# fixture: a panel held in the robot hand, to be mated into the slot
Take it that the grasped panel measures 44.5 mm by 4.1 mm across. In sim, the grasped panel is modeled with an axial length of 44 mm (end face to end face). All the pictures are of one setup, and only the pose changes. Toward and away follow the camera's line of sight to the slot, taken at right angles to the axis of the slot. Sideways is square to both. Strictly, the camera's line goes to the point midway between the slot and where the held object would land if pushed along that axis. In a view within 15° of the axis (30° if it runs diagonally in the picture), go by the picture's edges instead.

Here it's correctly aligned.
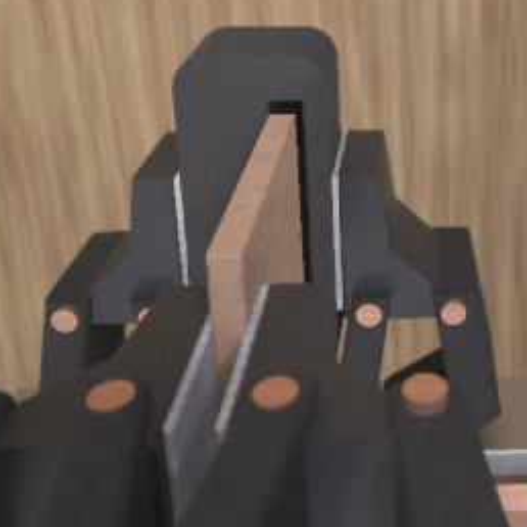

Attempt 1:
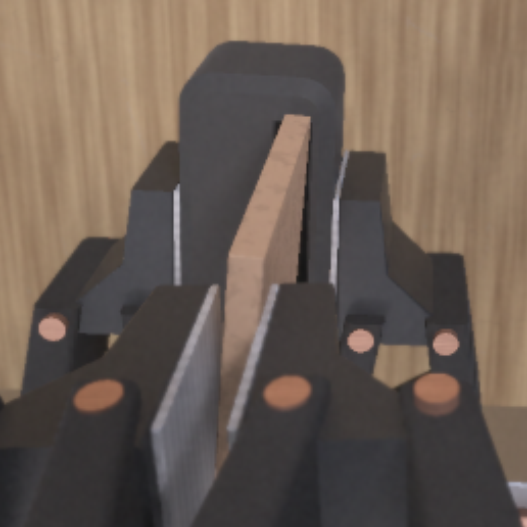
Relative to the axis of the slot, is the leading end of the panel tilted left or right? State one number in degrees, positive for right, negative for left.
0
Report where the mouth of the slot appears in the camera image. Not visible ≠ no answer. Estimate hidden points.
(290, 248)
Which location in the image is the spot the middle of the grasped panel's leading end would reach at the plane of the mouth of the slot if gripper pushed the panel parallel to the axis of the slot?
(289, 232)
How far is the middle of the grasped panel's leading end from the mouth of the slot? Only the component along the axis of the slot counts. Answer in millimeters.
1 mm

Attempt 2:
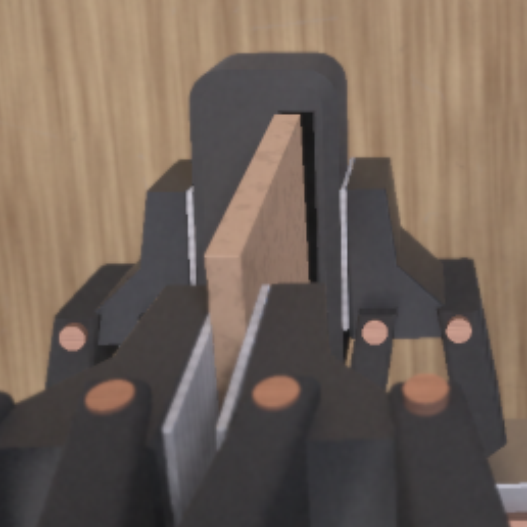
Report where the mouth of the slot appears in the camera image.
(300, 240)
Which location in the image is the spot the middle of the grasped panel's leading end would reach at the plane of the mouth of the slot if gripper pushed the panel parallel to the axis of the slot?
(299, 223)
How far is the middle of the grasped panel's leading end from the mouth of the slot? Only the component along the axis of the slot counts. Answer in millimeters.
6 mm

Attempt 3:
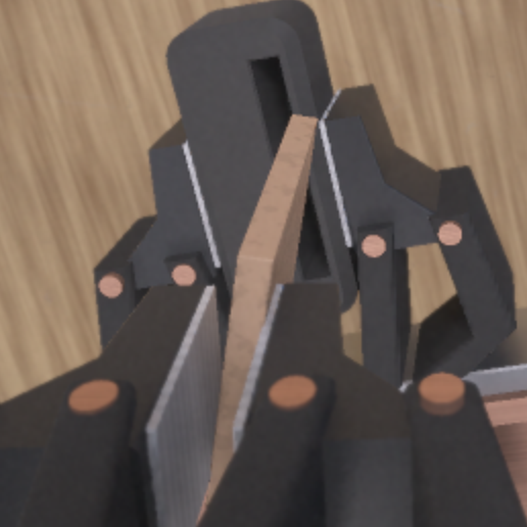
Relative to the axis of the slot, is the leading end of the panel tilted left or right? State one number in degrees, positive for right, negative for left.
-4
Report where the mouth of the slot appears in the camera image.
(291, 173)
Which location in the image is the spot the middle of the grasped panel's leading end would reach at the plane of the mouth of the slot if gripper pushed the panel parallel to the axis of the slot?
(310, 186)
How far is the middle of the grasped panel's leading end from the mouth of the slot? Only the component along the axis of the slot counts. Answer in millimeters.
21 mm

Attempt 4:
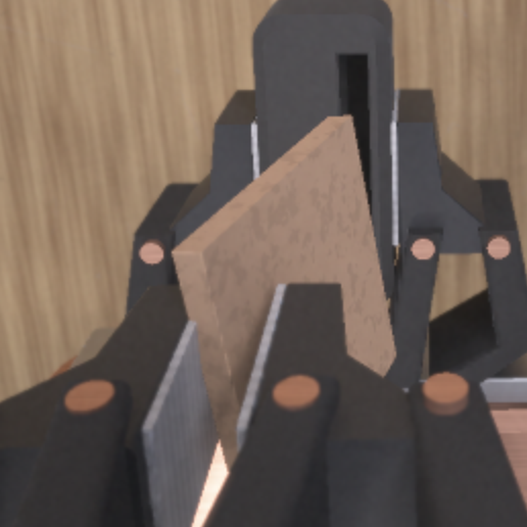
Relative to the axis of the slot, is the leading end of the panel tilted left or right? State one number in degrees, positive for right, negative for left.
18
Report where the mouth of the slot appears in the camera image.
(356, 168)
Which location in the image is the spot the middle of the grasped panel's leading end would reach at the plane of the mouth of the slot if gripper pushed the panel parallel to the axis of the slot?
(372, 177)
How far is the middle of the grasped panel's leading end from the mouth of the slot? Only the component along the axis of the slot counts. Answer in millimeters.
25 mm

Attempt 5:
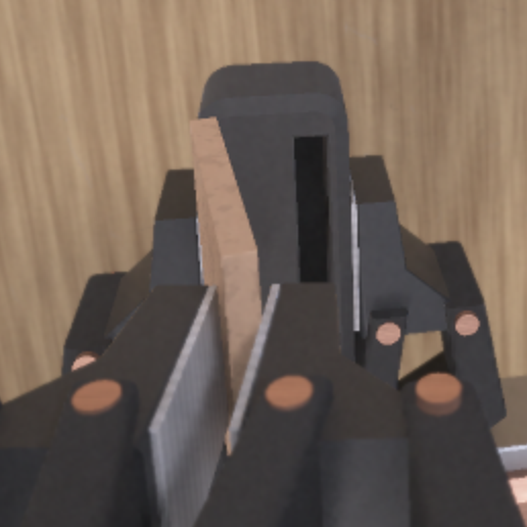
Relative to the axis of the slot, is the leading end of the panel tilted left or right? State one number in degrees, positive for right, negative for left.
-9
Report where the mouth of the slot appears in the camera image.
(314, 255)
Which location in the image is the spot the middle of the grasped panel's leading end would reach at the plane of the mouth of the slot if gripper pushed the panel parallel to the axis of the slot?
(215, 223)
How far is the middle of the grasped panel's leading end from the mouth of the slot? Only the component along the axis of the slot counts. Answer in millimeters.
6 mm

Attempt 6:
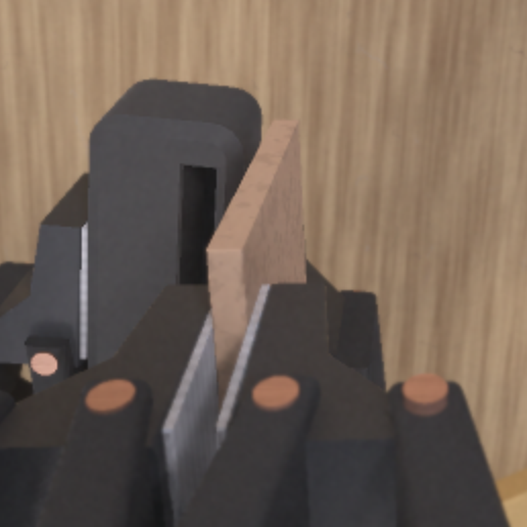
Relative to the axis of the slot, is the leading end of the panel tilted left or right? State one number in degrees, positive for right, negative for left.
1
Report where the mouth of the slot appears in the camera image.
(194, 287)
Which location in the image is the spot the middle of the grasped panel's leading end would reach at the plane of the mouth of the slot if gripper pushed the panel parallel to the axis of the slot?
(294, 235)
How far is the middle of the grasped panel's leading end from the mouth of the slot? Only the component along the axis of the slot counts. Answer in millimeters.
3 mm

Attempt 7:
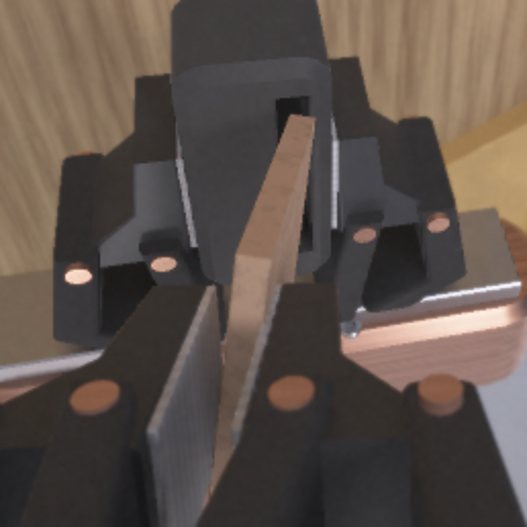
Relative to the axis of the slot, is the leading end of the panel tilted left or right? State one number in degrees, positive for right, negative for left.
11
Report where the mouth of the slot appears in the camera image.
(296, 184)
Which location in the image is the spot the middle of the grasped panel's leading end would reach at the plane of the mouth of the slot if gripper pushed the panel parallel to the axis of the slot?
(280, 174)
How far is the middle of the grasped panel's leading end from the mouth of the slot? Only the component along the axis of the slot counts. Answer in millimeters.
13 mm
